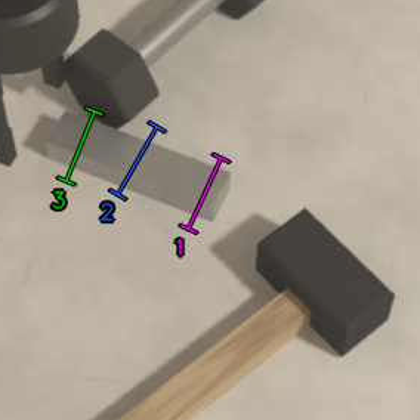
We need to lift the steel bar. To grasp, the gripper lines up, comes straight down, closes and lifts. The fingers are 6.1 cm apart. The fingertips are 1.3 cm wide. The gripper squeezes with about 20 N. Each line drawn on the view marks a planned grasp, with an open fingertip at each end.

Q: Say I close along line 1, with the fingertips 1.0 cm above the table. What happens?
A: It swings in the fingers, since they grip too far from its center of mass.
